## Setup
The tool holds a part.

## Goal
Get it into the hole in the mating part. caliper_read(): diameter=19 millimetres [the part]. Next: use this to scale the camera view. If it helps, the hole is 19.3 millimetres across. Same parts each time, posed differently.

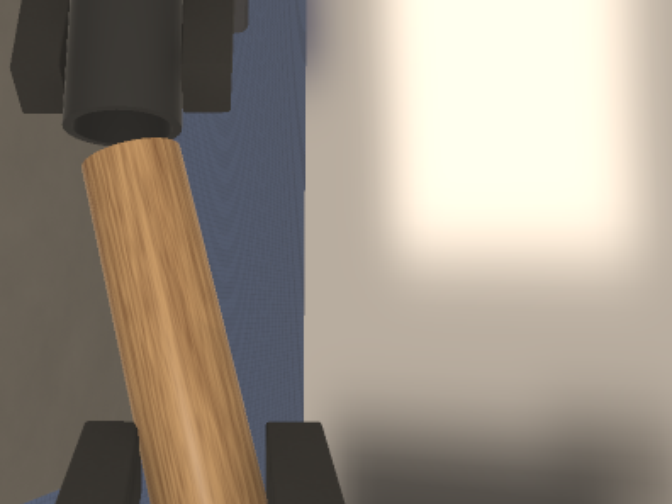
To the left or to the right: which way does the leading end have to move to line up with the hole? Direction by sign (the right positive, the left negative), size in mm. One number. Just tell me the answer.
-1.8
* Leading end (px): (131, 157)

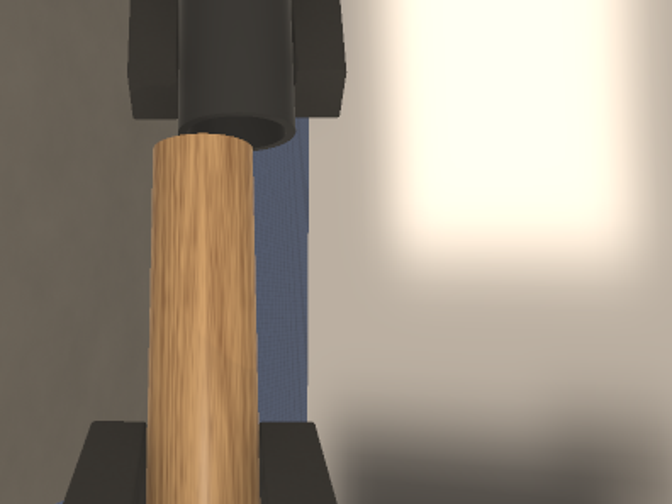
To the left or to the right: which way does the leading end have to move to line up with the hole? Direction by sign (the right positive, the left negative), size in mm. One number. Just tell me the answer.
6.5
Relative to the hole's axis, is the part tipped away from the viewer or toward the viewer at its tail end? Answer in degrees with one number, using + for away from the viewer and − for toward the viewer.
0
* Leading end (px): (202, 150)

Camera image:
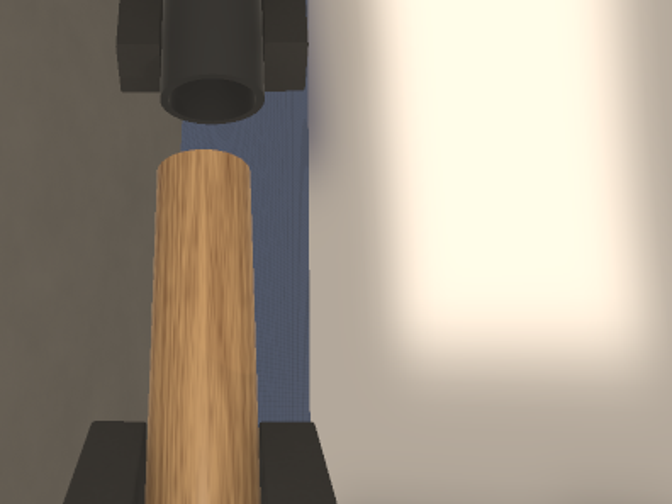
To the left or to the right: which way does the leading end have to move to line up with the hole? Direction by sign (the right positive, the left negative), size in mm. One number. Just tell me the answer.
1.8
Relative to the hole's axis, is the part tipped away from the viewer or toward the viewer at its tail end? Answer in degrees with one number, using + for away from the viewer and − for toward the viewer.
-6
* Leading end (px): (203, 173)

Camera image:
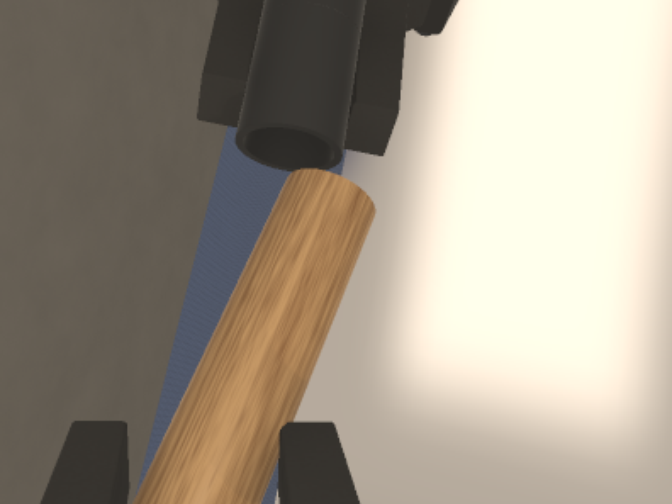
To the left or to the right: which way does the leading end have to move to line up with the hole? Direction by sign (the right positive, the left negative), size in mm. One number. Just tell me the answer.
-10.1
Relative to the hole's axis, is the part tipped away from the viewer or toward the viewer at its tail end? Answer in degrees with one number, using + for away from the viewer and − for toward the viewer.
-8
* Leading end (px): (329, 198)

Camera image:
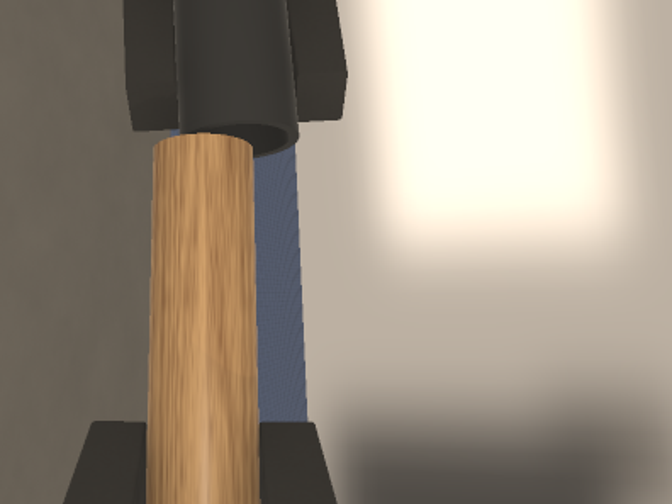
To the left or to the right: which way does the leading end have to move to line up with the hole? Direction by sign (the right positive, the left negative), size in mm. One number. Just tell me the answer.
7.0
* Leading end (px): (203, 150)

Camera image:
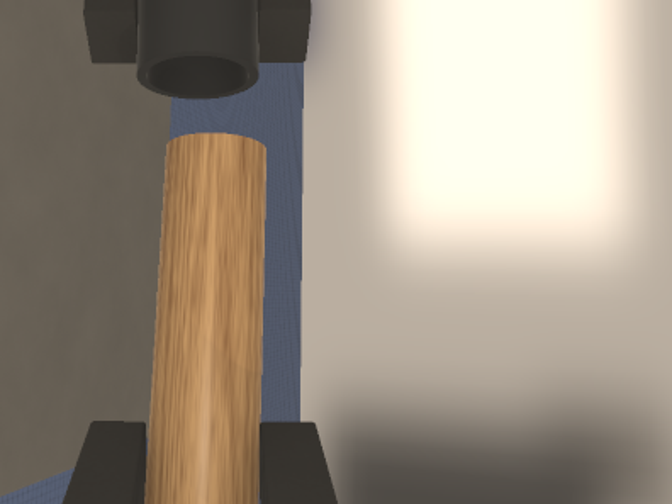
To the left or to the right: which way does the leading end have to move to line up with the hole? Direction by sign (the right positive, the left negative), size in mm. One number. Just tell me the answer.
-3.5
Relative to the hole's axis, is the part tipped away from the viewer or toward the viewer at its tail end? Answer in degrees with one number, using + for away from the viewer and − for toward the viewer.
0
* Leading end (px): (216, 149)

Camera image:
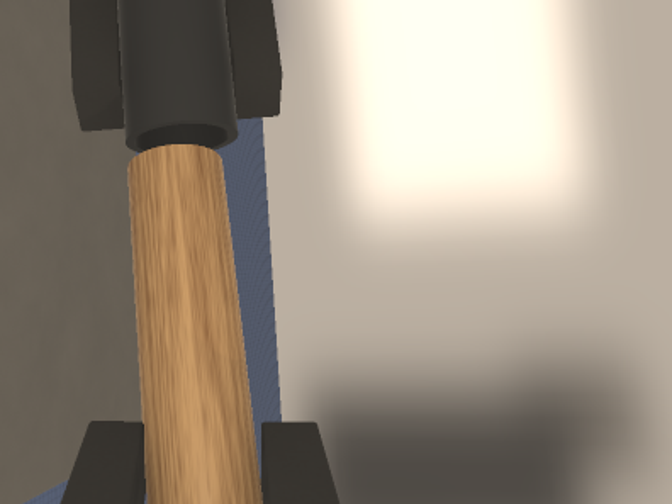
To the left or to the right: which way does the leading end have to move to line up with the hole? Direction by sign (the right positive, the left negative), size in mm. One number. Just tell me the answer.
1.8
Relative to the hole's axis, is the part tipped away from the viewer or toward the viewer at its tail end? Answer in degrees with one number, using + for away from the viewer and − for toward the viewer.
-10
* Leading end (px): (175, 166)

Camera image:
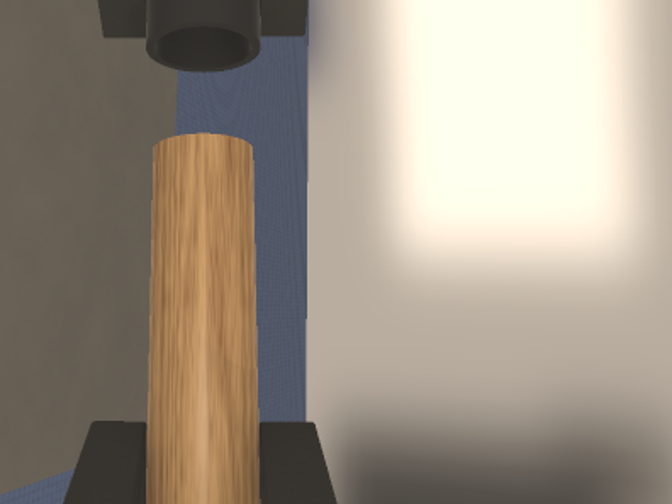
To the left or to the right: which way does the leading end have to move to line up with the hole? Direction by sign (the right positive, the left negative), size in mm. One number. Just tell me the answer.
0.0
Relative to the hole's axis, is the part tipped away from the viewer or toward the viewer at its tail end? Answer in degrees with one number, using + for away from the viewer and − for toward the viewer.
0
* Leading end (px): (203, 150)
